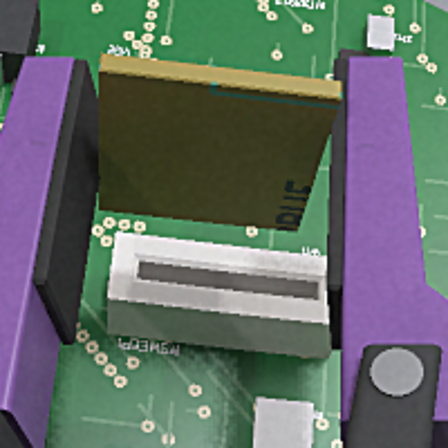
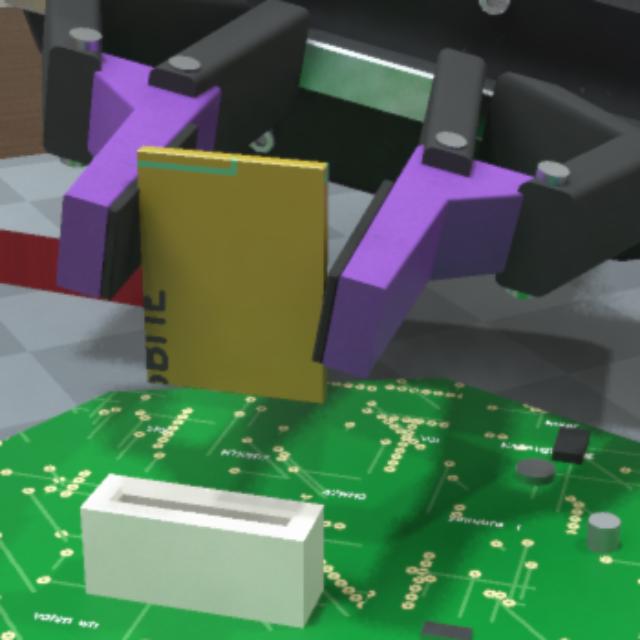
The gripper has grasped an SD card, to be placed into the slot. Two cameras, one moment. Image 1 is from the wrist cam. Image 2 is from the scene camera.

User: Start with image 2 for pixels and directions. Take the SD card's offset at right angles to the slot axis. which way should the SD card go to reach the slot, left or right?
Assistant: left
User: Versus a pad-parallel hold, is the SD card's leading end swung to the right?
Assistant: yes
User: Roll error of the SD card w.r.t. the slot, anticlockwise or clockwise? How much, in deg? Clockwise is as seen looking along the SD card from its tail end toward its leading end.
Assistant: anticlockwise, 1 degree
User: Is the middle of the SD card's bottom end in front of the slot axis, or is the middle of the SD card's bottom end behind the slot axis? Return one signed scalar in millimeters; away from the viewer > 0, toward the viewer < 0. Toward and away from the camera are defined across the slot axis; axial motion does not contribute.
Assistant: -1.9
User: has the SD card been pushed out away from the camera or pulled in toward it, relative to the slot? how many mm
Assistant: pulled in toward the camera, 1.9 mm
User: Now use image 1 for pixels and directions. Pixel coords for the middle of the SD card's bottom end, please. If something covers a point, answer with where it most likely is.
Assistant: (199,214)
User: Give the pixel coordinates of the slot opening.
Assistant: (229,278)
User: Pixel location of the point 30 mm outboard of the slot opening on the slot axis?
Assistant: (251,176)
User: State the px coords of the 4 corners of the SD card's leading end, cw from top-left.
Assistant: (101,195), (298,217), (297,233), (99,211)
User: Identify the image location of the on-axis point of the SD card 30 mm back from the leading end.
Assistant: (219,85)
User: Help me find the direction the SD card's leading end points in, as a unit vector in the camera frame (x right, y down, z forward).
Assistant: [-0.20, 0.53, 0.82]
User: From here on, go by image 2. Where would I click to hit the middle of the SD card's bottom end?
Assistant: (236,390)
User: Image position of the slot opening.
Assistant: (203,506)
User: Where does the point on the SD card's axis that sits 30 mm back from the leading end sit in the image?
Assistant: (232,171)
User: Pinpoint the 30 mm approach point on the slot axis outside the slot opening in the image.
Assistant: (197,304)
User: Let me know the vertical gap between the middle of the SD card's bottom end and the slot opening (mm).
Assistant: 18.4 mm
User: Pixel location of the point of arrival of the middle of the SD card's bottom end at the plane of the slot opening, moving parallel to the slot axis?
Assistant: (239,512)
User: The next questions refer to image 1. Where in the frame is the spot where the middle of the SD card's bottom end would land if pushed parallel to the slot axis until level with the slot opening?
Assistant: (190,273)
